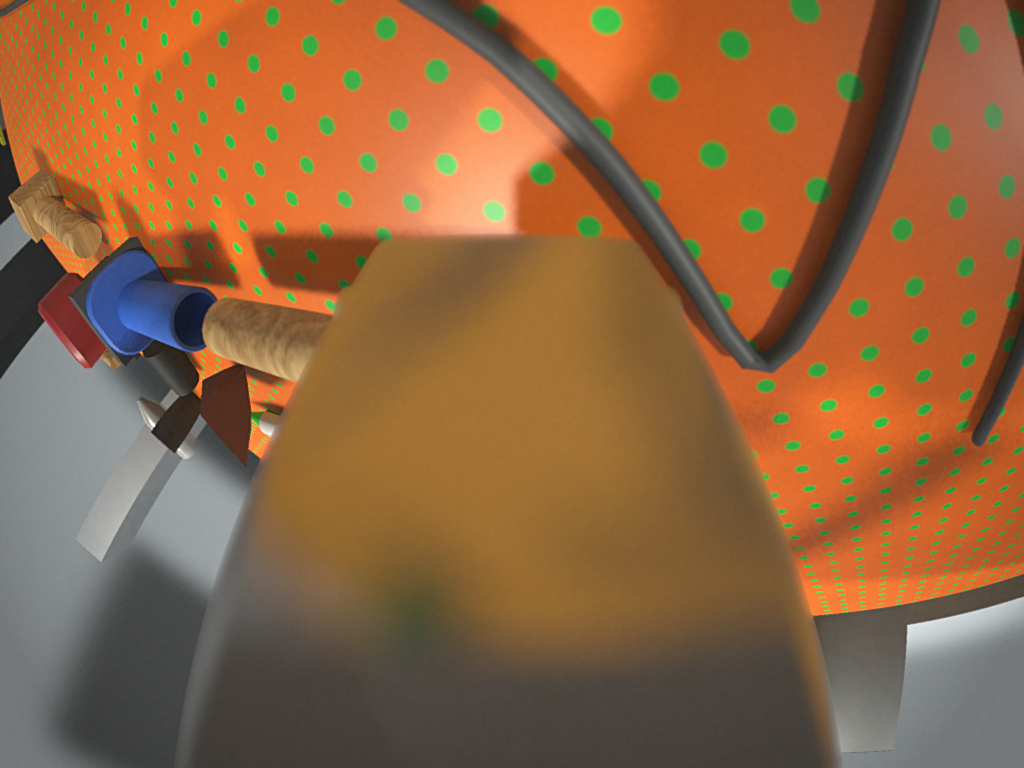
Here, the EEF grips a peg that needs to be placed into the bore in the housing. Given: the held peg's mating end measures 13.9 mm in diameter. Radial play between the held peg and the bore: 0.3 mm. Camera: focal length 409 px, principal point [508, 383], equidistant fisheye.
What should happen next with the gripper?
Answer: It's lined up and straight, so slide it straight in.
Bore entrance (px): [196, 319]
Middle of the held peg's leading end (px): [226, 326]
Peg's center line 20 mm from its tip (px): [277, 339]
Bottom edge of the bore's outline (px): [190, 346]
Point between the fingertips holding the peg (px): [508, 358]
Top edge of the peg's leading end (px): [234, 298]
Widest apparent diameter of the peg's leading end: 59 px
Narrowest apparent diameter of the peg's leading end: 45 px
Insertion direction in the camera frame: [-0.94, -0.21, 0.27]
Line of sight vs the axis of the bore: 30°
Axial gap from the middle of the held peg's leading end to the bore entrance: 16.0 mm
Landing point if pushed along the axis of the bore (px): [196, 319]
